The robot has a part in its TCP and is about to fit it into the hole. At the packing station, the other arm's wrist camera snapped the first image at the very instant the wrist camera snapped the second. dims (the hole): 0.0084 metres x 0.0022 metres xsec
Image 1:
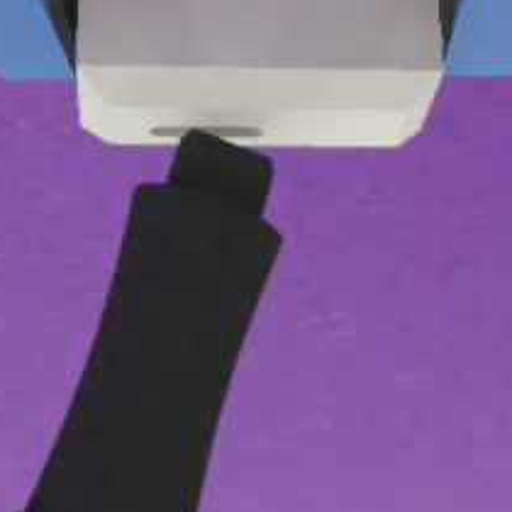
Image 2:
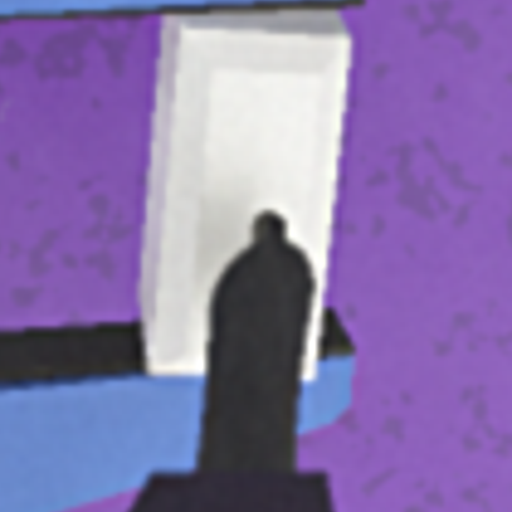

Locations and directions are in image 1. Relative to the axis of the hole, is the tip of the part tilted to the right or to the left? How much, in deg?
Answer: Right, 16 deg
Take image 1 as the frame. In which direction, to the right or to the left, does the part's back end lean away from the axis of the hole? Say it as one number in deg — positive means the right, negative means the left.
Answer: -16
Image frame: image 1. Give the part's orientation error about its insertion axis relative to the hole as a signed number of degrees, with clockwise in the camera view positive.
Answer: 12°
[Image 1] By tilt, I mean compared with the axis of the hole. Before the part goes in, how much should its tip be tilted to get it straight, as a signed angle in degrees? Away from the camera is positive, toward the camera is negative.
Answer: -9°
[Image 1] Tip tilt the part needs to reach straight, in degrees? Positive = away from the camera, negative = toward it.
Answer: -9°
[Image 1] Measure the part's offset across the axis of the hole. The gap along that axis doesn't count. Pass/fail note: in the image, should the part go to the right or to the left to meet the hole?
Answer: To the left
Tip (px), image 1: (231,145)
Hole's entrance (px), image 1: (207,132)
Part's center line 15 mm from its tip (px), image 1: (171,331)
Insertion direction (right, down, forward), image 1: [-0.02, -0.93, 0.36]
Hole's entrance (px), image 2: (263,266)
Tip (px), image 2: (266,248)
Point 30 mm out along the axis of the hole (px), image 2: (320,465)
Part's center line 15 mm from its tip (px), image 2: (252,392)
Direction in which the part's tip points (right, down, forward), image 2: [0.00, -0.51, 0.86]
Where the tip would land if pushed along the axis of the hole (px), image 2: (265,243)
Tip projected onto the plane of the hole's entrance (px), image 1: (231,132)
